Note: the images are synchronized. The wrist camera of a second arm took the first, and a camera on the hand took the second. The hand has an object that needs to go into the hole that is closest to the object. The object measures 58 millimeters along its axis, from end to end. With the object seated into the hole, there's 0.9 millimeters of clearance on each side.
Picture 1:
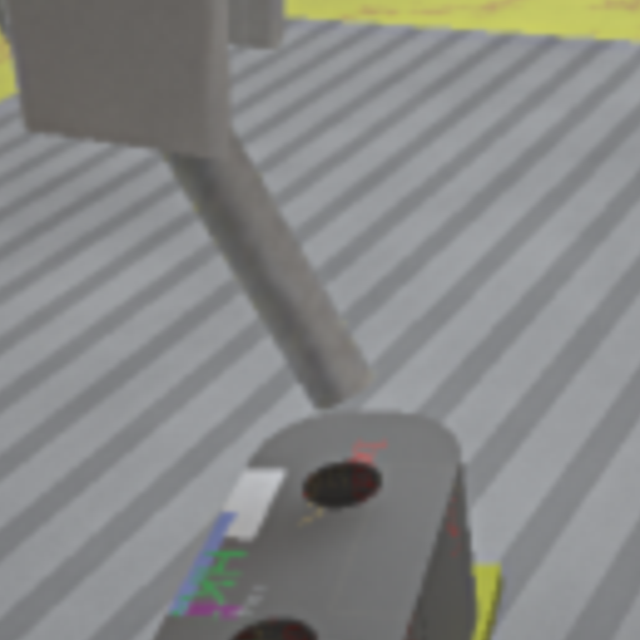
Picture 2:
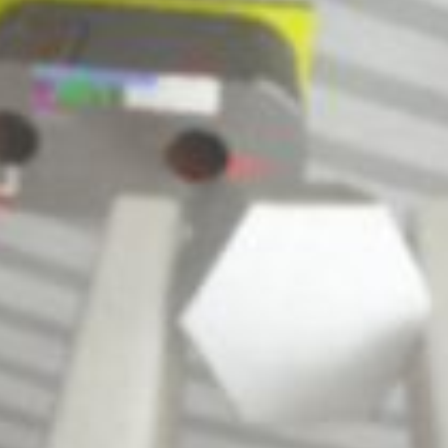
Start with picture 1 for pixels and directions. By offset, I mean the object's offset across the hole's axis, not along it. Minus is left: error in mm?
2 mm
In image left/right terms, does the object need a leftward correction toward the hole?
Yes
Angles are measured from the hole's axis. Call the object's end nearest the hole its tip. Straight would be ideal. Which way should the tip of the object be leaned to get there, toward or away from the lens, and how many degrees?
Away from the lens, 18.0°
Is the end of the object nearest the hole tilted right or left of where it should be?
right
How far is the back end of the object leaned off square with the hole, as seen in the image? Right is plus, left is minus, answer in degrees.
-20.1°
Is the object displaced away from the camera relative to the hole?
Yes
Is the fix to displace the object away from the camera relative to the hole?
No
